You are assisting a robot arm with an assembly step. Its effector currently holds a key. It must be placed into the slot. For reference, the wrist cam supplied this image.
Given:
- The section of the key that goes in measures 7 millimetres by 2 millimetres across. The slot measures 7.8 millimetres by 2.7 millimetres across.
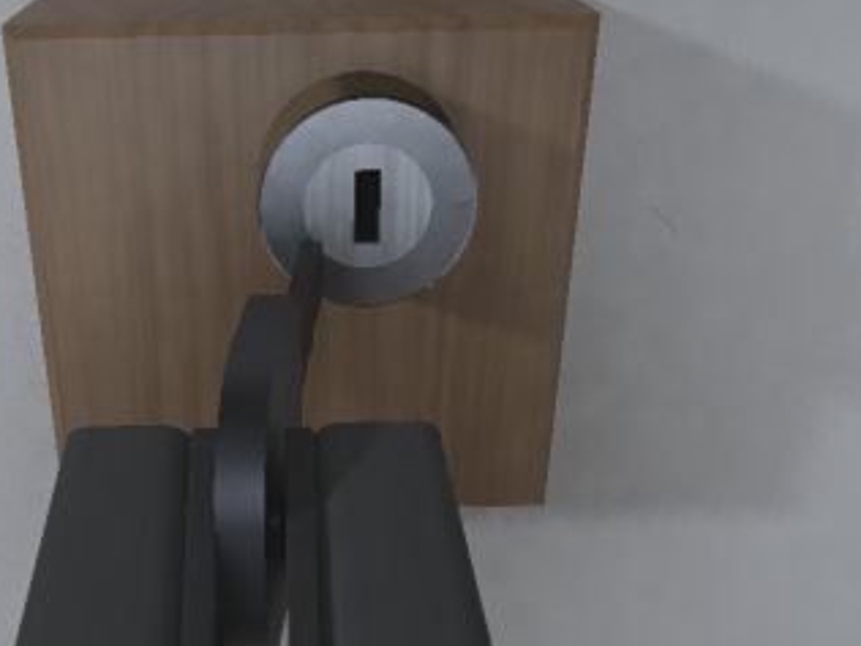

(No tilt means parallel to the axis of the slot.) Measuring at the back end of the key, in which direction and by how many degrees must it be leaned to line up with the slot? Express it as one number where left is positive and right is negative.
-7°

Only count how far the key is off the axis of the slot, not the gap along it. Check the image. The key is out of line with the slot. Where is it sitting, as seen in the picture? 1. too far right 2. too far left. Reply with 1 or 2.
2

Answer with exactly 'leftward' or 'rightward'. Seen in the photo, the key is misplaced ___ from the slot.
leftward

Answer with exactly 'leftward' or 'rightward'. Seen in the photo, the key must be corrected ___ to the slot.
rightward

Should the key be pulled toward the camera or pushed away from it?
pulled
